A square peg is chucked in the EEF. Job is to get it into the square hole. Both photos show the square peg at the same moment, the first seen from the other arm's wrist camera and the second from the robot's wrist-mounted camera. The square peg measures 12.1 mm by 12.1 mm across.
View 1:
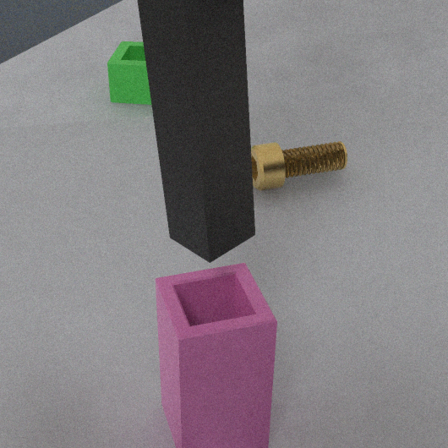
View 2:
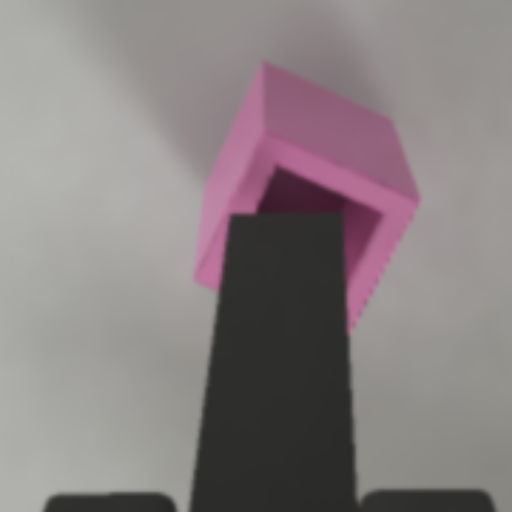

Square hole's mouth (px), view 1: [213, 297]
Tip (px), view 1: [212, 236]
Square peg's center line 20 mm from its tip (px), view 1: [203, 149]
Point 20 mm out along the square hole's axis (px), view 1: [214, 217]
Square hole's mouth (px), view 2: [305, 242]
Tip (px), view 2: [286, 266]
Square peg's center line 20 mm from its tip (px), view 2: [282, 349]
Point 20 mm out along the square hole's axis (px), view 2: [311, 302]
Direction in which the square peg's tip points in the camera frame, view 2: [0.05, -0.51, 0.86]
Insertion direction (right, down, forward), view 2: [0.02, -0.44, 0.90]
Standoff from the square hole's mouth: 13.4 mm
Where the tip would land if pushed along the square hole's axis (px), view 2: [284, 228]
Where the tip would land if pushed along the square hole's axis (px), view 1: [212, 288]
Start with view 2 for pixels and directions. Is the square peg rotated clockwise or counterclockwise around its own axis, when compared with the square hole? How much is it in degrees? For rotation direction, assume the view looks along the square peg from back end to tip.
26° counterclockwise
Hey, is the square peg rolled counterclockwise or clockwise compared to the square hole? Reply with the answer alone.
Counterclockwise
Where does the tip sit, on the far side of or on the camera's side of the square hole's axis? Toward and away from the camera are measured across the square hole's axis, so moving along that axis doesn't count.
Camera's side
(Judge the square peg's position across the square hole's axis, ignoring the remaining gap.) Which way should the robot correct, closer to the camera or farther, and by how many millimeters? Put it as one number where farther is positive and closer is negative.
+1.9 mm
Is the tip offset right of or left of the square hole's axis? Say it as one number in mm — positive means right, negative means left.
-2.4
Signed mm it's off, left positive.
2.4 mm
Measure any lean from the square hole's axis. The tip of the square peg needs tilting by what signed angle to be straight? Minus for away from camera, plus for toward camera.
-4°
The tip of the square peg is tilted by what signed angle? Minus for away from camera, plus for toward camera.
+4°
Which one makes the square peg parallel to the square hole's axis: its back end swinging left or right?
Right
